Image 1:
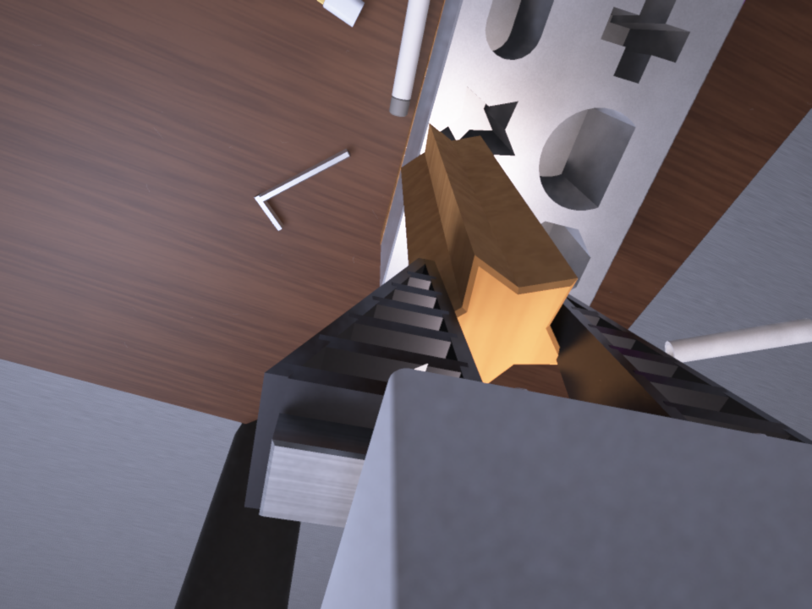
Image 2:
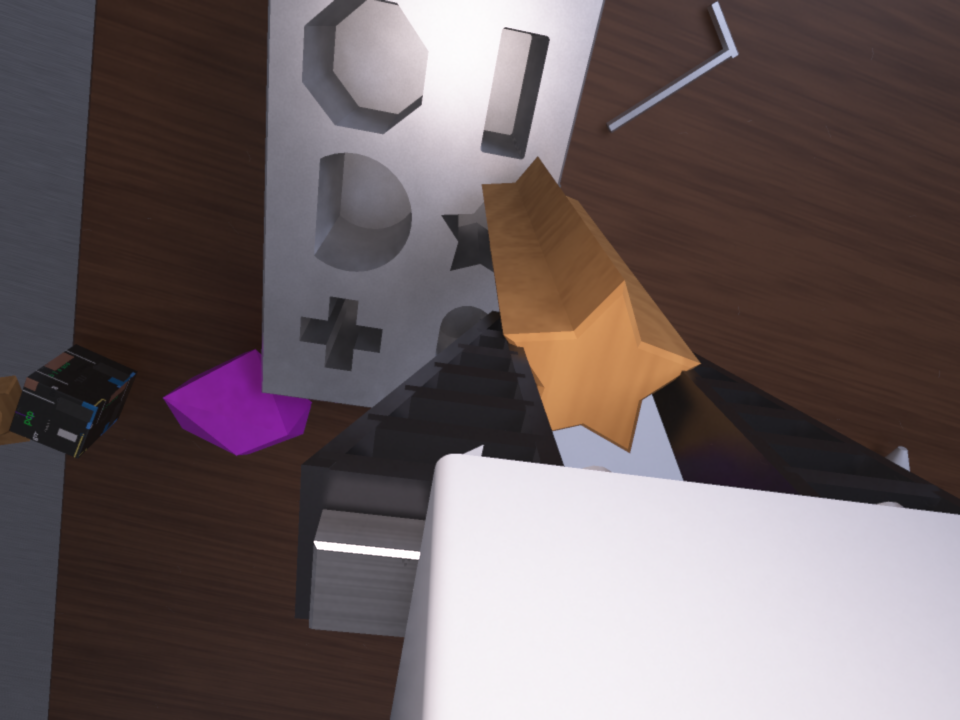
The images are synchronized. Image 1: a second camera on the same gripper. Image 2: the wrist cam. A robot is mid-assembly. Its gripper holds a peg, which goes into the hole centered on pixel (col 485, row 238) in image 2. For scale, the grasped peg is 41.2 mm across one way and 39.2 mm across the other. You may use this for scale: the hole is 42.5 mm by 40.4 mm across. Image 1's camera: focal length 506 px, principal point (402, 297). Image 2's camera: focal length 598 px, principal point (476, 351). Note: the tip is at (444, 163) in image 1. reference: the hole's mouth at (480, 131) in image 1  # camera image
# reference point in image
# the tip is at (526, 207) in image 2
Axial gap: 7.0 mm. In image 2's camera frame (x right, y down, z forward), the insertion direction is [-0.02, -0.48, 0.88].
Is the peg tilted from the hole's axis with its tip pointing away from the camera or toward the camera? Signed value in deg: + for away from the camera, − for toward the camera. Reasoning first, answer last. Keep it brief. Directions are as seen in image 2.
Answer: If it were straight, the peg would be seen about 16° from end-on
It's seen about 15° from end-on
Its tail end leans 16 - 15 = 1° toward the camera, so its tip points away from the camera
Answer: 1
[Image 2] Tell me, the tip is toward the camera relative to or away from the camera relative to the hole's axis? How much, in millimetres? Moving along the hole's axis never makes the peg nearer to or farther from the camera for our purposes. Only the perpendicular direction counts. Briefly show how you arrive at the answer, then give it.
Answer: Image 2: tip at (526, 207), hole at (485, 238)
Image 1: tip at (444, 163), hole at (480, 131)
Let g be the gap along the axis, d the offset away from image 2's camera, and s the offset to the right in image 2
s ≈ 20.3 mm
In image 2 it looks -10.4 mm out along the axis: 0.31 g + 0.94 d - 0.12 s = -10.4
In image 1 it looks 0.1 mm out along the axis: 0.25 g - 0.82 d - 0.52 s = 0.1
Solving: g = 7.1 mm, d = -10.8 mm
Answer: Toward, 10.8 mm
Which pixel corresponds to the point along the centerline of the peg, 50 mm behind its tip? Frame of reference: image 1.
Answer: (456, 197)
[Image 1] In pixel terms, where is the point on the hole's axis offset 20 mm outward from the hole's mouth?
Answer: (487, 140)
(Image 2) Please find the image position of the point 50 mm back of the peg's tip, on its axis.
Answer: (540, 242)
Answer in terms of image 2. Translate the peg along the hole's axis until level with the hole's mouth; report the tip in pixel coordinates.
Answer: (524, 203)
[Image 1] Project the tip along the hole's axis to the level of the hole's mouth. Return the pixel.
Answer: (442, 160)
